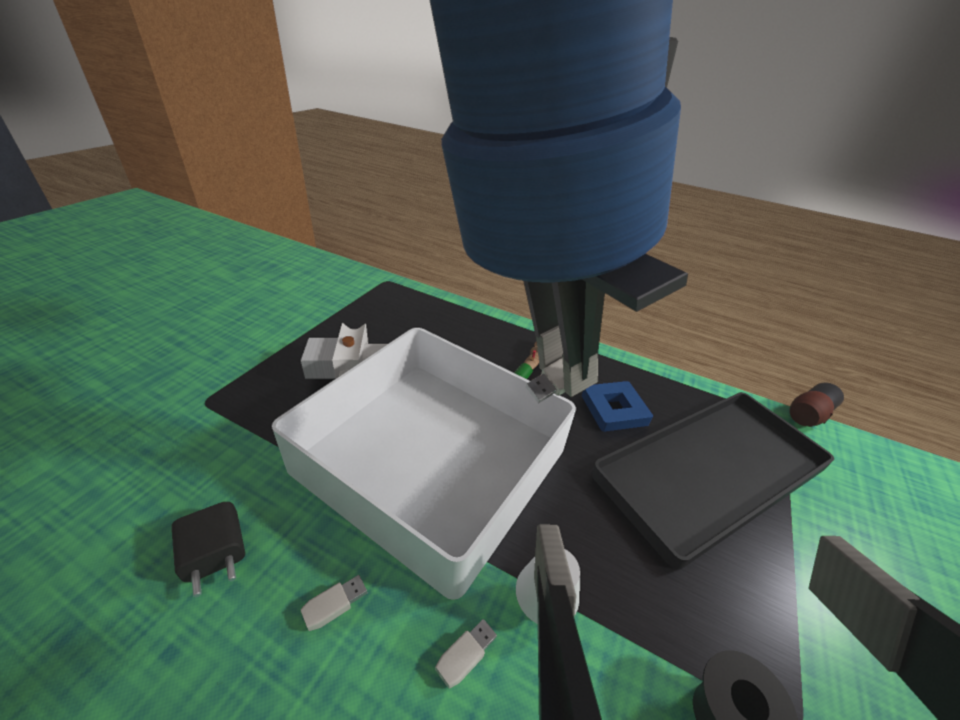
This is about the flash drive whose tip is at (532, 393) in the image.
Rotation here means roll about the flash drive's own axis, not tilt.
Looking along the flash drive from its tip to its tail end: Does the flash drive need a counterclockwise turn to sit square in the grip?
yes

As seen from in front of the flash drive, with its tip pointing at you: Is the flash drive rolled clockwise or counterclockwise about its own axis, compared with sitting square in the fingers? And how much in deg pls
21° clockwise

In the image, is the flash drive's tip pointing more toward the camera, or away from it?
toward

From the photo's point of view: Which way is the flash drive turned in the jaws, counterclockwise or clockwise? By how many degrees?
21° clockwise
